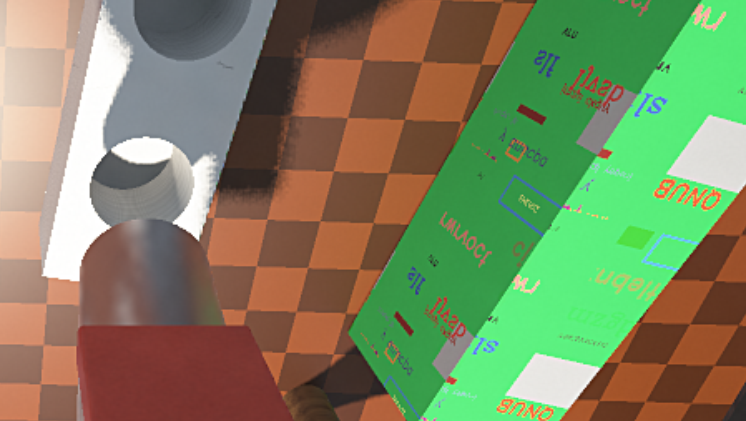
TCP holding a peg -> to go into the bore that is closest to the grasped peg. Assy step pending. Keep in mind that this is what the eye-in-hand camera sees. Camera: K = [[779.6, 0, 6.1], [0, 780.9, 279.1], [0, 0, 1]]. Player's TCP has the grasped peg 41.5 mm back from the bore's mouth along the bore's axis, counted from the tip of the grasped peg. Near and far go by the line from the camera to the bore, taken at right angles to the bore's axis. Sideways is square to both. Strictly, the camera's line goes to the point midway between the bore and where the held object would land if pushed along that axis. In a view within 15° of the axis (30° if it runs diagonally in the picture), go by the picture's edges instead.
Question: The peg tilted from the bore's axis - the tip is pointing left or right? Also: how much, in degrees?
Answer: right, 5°
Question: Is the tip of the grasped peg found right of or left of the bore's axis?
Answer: left
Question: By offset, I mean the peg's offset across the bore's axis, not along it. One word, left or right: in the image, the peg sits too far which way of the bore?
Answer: left
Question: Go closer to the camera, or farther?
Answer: Farther.
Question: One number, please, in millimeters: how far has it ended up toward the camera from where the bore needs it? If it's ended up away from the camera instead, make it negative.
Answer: +3 mm
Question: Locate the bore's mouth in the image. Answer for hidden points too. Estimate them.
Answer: (141, 187)
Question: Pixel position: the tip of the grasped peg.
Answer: (143, 276)
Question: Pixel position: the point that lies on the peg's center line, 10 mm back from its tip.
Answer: (147, 306)
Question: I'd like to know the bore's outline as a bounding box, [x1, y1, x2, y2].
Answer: [89, 137, 193, 234]
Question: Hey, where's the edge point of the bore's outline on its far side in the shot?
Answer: (156, 231)
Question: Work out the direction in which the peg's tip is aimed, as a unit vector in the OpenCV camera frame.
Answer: [0.08, -0.52, 0.85]
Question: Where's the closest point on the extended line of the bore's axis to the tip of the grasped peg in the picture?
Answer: (175, 279)
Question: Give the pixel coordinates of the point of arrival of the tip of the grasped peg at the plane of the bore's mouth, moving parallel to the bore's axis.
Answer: (116, 185)
